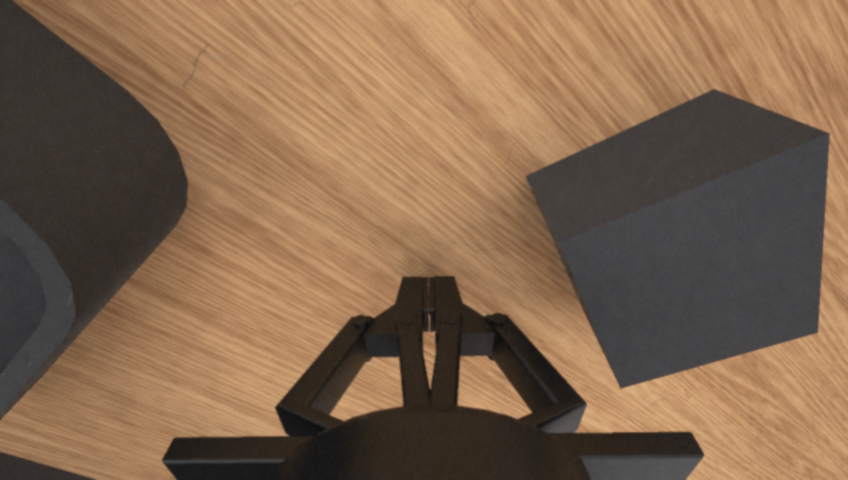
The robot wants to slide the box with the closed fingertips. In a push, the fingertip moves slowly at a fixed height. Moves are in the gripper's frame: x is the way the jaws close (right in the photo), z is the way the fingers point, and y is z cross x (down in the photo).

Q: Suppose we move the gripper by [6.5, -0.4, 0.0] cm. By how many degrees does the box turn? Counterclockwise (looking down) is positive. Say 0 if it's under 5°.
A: 40
